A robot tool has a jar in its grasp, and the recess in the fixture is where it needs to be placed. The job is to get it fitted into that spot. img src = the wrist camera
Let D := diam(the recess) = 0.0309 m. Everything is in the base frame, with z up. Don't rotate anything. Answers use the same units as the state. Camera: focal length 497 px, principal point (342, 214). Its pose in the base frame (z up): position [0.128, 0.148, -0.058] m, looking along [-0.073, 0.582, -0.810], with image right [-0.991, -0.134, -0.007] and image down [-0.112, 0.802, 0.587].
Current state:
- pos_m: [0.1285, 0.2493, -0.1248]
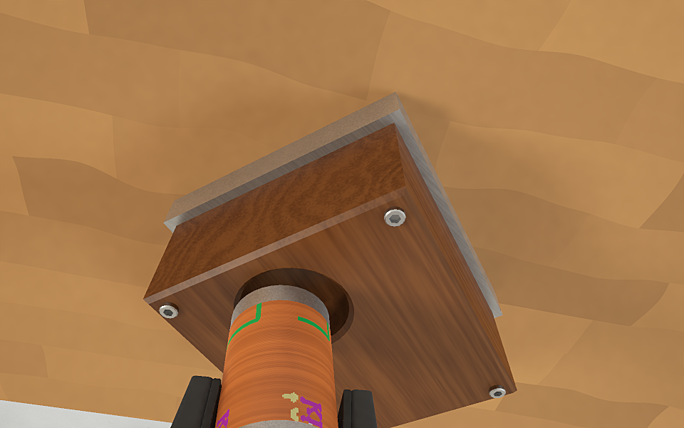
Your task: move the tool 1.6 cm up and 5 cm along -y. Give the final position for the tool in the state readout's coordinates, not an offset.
[0.1285, 0.1993, -0.1088]
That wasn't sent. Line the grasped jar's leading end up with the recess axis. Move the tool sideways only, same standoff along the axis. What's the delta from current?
[-0.0034, 0.0018, 0.0000]
